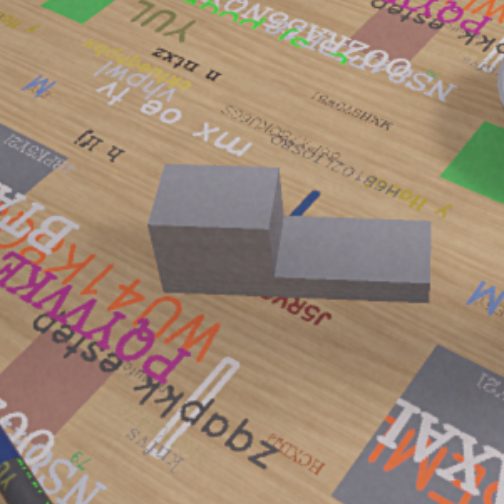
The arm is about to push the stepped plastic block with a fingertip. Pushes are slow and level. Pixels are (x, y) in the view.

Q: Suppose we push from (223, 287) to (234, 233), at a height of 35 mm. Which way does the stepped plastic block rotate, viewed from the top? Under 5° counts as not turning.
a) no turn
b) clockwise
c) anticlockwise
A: b
